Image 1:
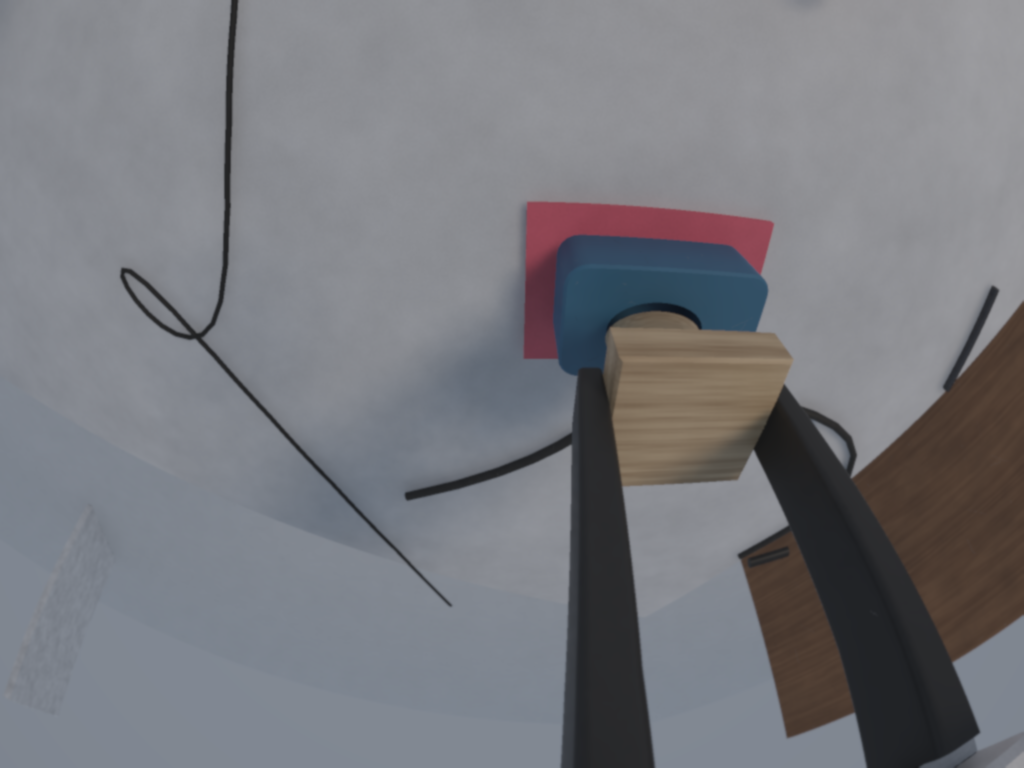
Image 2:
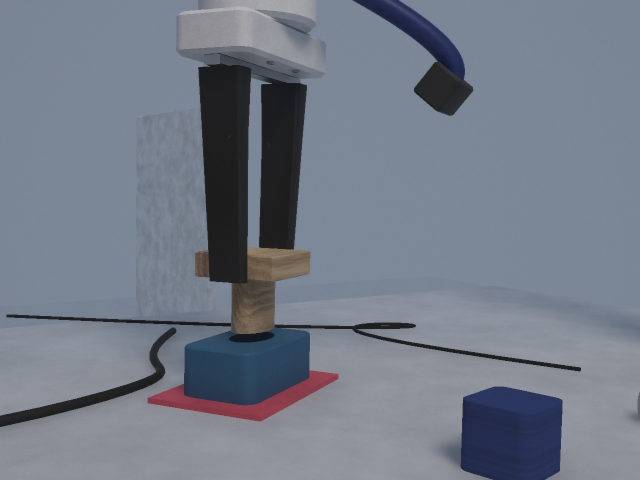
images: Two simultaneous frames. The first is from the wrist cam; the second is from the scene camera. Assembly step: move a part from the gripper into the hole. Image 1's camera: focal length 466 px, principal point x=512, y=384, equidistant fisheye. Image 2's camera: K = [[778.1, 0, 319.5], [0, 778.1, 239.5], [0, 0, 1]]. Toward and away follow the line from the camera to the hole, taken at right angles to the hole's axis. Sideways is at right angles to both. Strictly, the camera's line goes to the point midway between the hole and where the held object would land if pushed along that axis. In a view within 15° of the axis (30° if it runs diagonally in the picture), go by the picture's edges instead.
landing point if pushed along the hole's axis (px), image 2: x=252, y=336
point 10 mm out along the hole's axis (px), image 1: x=662, y=345
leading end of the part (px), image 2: x=253, y=328
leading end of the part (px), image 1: x=653, y=337

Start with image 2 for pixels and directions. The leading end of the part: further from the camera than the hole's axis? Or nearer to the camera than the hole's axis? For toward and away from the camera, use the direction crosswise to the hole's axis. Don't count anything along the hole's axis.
further
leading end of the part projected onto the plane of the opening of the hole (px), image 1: x=650, y=330
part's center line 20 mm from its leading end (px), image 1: x=667, y=370
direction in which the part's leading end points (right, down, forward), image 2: [-0.02, 1.00, 0.07]

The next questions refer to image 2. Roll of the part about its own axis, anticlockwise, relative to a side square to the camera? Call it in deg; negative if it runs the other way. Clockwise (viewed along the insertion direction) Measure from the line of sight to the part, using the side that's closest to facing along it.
-29
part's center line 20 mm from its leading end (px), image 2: x=253, y=297
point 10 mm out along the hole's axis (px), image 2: x=252, y=321
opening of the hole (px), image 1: x=655, y=330
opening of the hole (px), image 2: x=252, y=336

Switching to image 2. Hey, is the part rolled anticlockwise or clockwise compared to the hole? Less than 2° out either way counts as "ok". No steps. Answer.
ok

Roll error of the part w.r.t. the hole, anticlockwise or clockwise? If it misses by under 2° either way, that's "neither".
neither
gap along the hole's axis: 0.005 m
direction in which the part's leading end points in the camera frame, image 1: [0.00, -0.64, 0.77]

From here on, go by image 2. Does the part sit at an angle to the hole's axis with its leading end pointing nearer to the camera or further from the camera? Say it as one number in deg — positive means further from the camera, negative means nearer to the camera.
0
